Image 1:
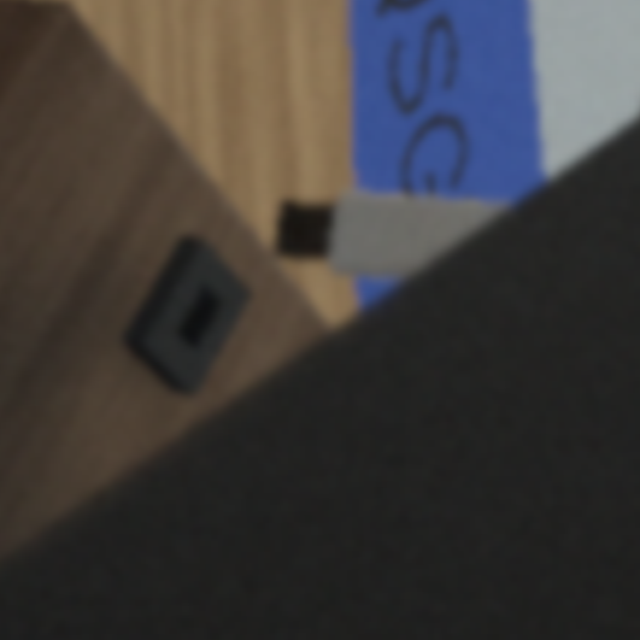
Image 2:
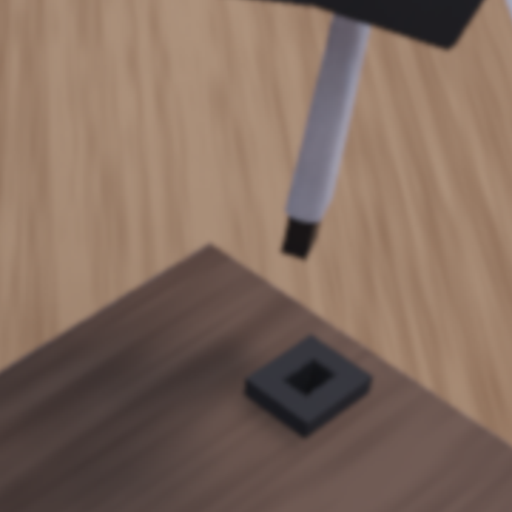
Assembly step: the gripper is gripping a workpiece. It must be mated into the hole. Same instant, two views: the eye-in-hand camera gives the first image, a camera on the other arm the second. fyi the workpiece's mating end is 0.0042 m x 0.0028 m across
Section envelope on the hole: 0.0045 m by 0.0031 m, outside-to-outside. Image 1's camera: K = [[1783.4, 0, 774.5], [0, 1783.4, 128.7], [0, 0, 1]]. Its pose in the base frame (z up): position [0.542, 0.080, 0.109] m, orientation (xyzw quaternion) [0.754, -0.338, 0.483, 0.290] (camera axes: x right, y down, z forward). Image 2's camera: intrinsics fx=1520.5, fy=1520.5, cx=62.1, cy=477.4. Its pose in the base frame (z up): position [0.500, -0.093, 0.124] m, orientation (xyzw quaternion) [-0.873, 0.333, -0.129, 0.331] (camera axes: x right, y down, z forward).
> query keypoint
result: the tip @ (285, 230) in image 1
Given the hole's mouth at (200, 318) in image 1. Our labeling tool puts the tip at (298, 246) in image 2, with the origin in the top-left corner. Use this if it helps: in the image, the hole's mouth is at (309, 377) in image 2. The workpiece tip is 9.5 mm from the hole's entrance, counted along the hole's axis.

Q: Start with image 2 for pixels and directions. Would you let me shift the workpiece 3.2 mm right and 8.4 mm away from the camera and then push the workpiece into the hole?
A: Not yet. That move goes the wrong way. Swing the workpiece's rear end 4° left and 5° towards the camera, pivoting on its tip. Turn it 26° clockwise, as seen from its rear end. Shift the workpiece 3.2 mm right and 8.4 mm towards the camera. Then push it straight in.

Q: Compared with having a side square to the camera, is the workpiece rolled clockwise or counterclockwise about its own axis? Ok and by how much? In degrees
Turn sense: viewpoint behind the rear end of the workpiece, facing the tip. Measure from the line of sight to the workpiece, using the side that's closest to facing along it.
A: Clockwise, 8°

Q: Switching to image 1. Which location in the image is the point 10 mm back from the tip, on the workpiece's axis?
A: (402, 236)

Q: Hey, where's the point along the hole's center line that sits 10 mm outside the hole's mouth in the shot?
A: (304, 337)

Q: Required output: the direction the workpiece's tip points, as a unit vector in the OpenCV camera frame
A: [-0.95, -0.03, 0.31]

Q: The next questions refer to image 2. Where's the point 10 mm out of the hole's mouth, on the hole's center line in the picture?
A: (322, 302)

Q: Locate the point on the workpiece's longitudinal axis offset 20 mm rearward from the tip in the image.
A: (340, 67)

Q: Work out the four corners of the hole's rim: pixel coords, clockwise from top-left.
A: (283, 379), (313, 358), (335, 374), (305, 395)

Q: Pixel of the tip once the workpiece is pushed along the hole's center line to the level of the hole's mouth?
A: (287, 317)

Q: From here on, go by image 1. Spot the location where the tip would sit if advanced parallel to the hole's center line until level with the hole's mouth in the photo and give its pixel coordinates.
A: (185, 214)

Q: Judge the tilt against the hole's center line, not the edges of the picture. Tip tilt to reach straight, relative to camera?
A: 3° away from the camera.

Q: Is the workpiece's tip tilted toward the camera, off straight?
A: Yes.

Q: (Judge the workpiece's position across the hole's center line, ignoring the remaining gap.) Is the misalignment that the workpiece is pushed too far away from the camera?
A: No

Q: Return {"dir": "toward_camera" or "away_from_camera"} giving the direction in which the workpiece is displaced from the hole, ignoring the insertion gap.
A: {"dir": "toward_camera"}

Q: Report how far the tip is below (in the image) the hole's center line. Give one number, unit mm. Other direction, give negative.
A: -7.8

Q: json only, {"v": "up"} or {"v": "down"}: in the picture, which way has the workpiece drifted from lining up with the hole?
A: {"v": "up"}
